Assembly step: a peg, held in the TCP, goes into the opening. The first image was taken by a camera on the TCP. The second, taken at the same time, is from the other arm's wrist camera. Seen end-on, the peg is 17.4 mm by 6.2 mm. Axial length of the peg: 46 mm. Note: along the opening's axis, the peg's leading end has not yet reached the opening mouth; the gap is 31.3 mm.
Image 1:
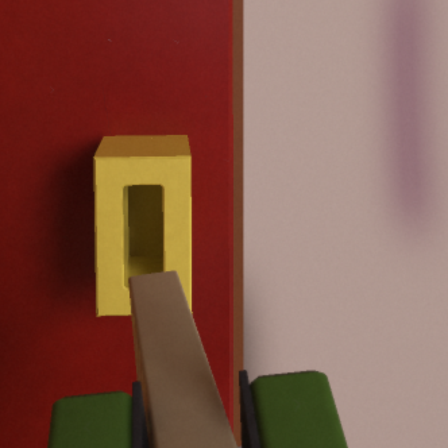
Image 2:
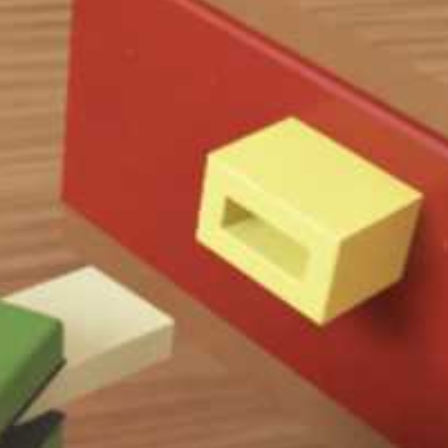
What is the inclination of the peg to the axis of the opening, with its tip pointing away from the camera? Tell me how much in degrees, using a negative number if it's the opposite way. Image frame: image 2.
5
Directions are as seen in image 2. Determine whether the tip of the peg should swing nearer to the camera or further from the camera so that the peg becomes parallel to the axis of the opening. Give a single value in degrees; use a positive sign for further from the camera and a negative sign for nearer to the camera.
-5
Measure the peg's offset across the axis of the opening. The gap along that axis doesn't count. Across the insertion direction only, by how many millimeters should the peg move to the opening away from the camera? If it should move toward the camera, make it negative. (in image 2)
+4.0 mm
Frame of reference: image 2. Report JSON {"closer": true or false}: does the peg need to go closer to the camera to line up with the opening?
{"closer": false}
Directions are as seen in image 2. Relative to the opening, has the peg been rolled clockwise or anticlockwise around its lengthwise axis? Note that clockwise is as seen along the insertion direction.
Anticlockwise
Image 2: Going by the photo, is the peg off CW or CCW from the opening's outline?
It's off 4° CCW.
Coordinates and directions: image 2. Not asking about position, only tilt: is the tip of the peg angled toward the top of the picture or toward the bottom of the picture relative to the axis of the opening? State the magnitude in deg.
Down, 4°
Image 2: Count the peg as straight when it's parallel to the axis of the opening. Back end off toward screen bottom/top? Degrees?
Toward screen top, 4°
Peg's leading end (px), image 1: (158, 340)
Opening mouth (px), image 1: (143, 237)
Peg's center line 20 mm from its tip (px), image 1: (179, 436)
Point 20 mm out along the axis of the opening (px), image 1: (138, 283)
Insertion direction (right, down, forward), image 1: [-0.05, -0.08, 1.00]
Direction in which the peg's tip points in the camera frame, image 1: [-0.16, -0.07, 0.98]
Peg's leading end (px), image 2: (128, 311)
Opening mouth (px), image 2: (263, 240)
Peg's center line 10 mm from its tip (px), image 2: (75, 332)
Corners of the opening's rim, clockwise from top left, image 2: (225, 195), (309, 250), (301, 285), (219, 229)
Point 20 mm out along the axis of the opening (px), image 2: (170, 287)
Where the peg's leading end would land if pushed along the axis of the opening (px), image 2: (278, 233)
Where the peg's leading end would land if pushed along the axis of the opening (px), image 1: (160, 252)
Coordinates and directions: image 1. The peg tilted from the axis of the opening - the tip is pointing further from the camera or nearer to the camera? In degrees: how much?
0°
